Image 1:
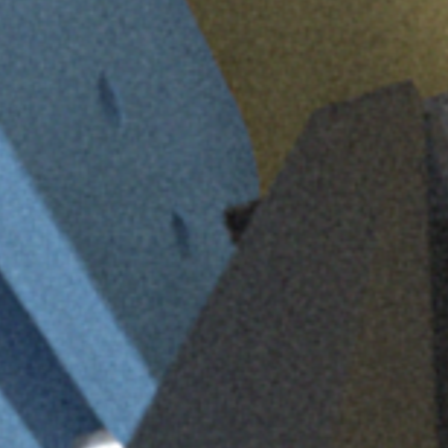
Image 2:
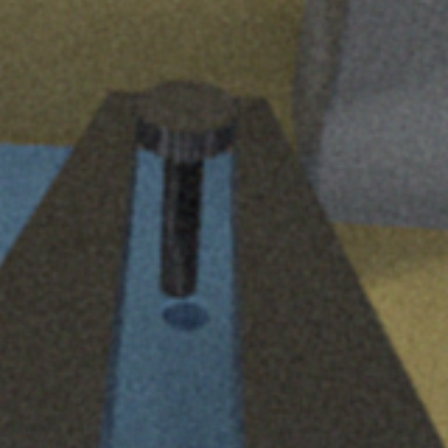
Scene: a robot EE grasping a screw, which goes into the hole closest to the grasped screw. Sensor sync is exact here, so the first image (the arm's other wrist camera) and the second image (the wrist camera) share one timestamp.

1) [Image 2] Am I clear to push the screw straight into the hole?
No. Shift the screw 1 mm right and 4 mm away from the camera. Then push it straight in.
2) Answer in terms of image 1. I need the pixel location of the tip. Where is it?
(230,227)
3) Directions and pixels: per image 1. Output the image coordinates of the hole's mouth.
(184,232)
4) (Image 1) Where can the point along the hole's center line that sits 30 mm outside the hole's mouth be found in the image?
(422,159)
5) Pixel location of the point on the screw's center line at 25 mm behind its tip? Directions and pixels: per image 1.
(436,166)
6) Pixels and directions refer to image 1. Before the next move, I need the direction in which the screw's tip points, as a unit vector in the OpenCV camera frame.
[-0.93, 0.26, 0.25]
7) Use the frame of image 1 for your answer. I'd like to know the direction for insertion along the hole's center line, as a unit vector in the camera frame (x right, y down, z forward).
[-0.94, 0.27, 0.22]
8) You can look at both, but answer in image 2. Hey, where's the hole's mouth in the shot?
(185,312)
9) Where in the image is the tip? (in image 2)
(178,288)
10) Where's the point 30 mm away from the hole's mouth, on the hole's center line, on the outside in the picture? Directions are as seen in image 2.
(198,111)
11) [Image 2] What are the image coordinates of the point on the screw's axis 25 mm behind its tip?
(186,116)
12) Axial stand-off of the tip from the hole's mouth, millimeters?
7 mm
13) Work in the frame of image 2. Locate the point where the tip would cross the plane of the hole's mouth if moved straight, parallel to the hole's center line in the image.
(175,332)
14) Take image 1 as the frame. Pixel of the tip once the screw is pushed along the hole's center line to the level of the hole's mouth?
(175,244)
